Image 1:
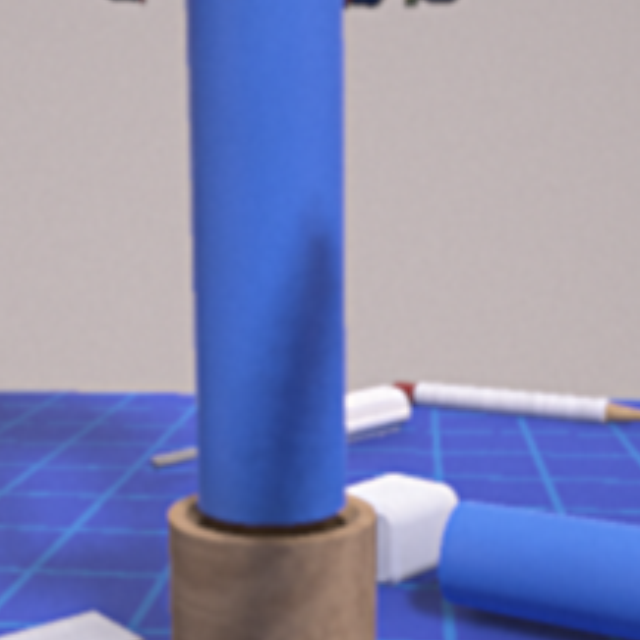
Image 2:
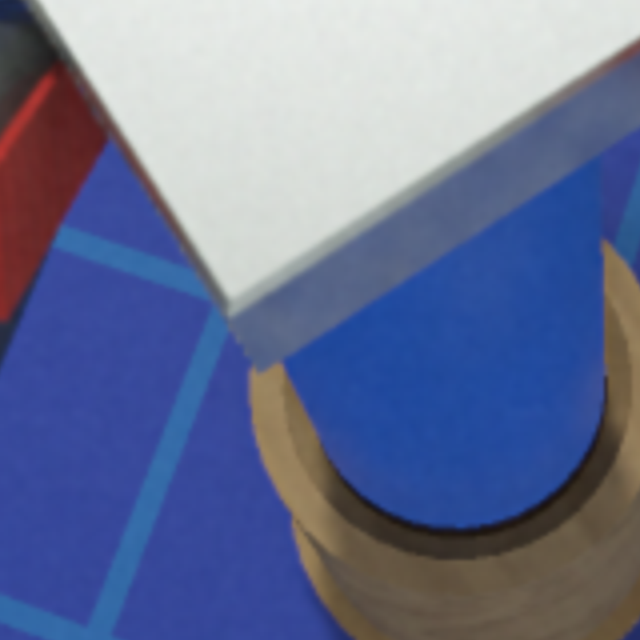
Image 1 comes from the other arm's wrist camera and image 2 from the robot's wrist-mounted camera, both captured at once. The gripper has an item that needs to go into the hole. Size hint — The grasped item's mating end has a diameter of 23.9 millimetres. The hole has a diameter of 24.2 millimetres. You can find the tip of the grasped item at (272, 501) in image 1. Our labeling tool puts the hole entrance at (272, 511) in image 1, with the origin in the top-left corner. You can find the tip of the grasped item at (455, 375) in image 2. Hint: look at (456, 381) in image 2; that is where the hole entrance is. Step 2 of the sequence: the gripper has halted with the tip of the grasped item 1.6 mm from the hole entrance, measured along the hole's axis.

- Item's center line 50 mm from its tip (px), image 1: (267, 188)
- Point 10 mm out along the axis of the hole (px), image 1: (271, 450)
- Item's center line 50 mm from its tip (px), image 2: (411, 197)
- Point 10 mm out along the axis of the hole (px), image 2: (448, 352)
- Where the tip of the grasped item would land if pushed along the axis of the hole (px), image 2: (456, 379)
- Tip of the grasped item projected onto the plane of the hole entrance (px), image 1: (272, 511)
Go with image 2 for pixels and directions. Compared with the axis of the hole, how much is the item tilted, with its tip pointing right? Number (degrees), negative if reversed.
0
